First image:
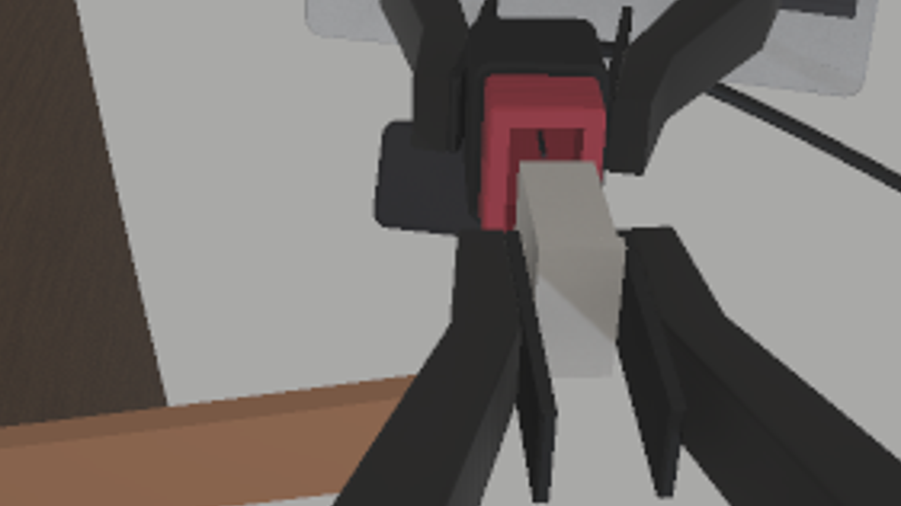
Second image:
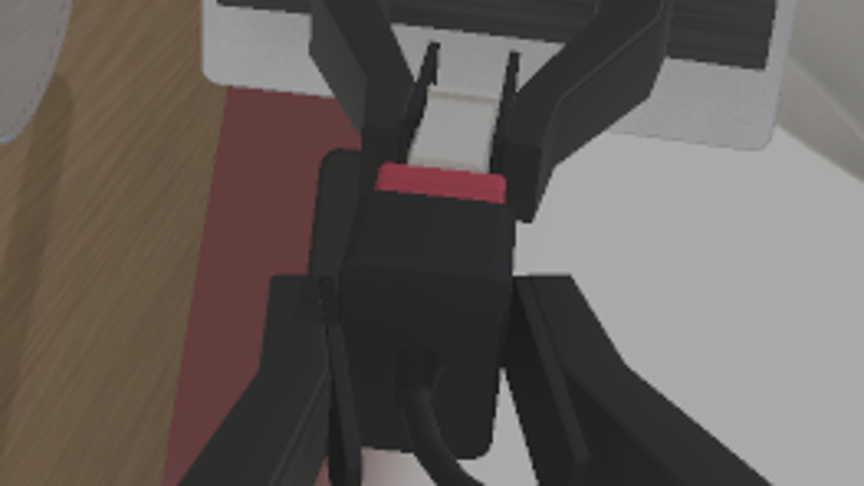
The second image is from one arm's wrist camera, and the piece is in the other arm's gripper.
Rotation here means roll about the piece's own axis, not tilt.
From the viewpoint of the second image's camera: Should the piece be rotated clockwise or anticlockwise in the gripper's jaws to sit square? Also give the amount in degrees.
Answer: 0°
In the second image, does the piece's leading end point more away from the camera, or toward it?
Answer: Toward
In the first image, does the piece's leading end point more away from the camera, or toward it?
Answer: Away
